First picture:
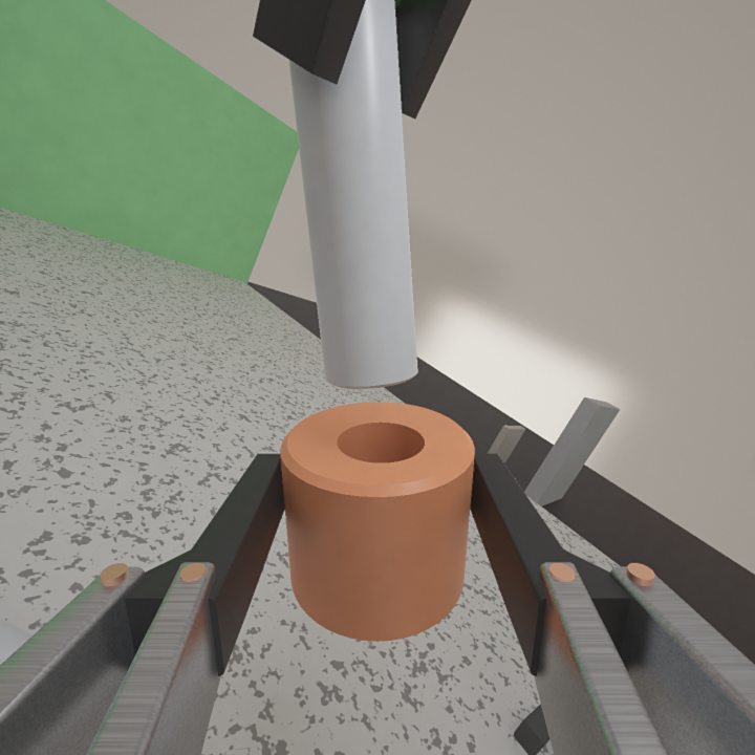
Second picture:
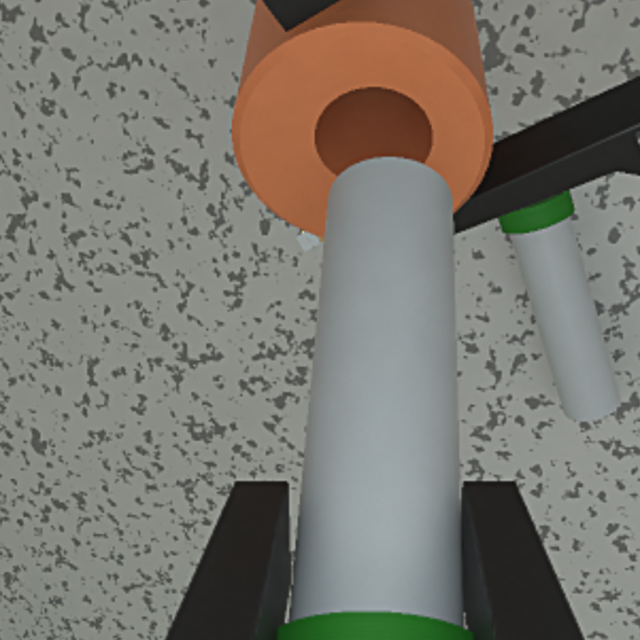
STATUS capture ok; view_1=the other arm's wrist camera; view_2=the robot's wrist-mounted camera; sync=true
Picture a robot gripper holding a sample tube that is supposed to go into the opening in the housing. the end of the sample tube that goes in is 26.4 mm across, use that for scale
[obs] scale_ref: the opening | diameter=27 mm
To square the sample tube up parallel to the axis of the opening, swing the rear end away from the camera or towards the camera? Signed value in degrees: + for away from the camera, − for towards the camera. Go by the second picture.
-7
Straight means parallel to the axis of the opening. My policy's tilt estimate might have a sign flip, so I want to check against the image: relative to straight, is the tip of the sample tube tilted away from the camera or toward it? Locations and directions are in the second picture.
The tip is tilted toward the camera.
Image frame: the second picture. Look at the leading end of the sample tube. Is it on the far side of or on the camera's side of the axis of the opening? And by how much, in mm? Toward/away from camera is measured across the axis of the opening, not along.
0.8 mm to the far side
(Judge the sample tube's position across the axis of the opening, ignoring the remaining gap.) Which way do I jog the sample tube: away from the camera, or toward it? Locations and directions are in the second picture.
toward
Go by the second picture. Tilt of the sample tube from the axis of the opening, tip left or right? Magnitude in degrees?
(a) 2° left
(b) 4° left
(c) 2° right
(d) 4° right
c
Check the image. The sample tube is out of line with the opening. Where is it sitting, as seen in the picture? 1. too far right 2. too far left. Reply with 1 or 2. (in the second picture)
1
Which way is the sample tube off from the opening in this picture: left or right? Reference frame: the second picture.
right
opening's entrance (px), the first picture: [380, 440]
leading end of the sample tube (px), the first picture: [371, 377]
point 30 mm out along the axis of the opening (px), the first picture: [381, 346]
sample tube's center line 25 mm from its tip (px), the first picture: [364, 288]
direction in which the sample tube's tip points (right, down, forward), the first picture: [0.08, 0.97, 0.23]
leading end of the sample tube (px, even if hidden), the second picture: [390, 200]
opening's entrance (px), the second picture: [373, 139]
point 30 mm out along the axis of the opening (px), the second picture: [373, 223]
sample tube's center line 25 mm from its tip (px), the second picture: [387, 291]
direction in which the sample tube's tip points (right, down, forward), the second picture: [0.03, -0.80, 0.60]
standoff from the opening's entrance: 21.4 mm
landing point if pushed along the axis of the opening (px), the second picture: [389, 142]
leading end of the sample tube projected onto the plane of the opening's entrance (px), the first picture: [372, 444]
